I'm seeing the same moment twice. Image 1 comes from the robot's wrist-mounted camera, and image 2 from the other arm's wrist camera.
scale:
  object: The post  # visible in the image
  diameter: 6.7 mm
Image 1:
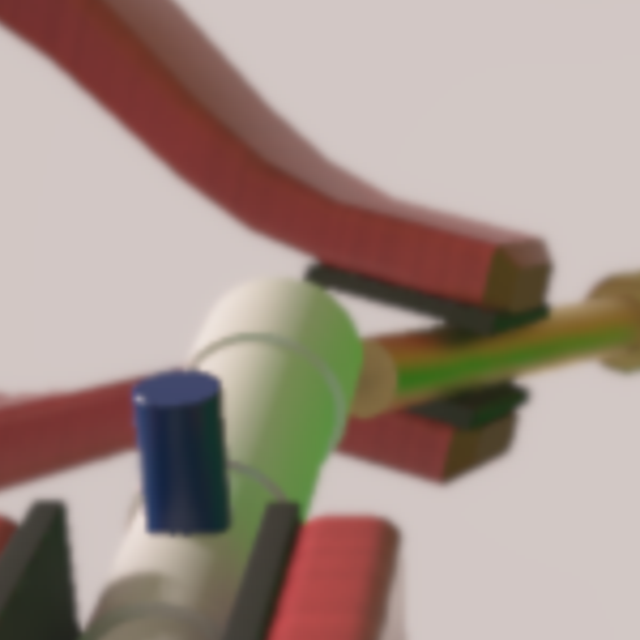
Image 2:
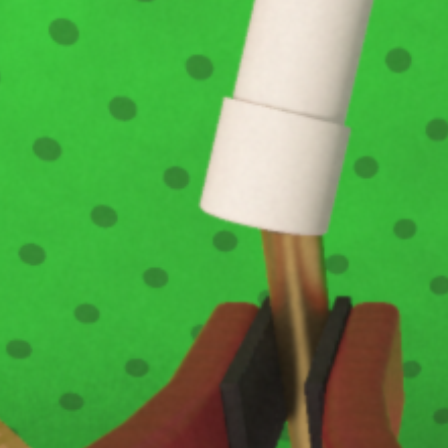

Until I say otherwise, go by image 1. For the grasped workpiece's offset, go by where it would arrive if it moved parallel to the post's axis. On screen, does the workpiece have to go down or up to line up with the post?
Down

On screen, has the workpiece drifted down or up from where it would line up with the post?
Up

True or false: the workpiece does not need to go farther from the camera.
True

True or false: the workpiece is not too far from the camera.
False

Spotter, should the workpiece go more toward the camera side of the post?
Yes

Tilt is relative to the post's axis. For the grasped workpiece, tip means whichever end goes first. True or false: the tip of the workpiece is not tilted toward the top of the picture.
False

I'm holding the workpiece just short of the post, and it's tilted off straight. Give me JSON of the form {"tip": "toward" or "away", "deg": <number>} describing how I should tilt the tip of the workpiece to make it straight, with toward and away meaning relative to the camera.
{"tip": "toward", "deg": 20}

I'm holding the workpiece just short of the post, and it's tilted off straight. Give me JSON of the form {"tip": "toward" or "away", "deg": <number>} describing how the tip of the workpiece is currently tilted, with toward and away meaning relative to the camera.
{"tip": "away", "deg": 20}
